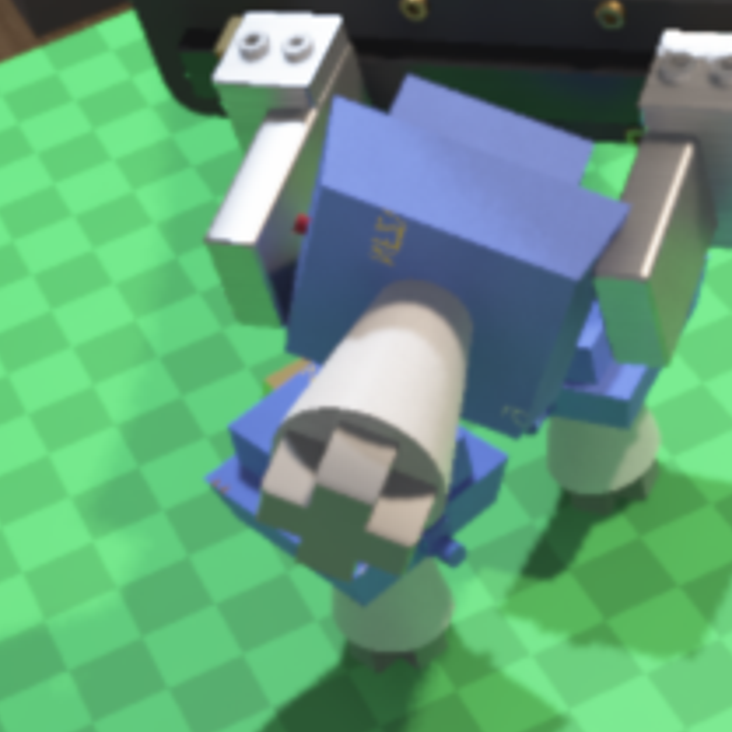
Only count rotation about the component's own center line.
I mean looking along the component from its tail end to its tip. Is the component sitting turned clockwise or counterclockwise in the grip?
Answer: counterclockwise
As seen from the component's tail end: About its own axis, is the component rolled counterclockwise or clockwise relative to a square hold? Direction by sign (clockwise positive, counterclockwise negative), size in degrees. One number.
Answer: -24
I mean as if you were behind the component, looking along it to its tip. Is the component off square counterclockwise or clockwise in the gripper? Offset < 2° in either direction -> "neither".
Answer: counterclockwise
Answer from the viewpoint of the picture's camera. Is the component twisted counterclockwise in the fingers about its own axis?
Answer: no
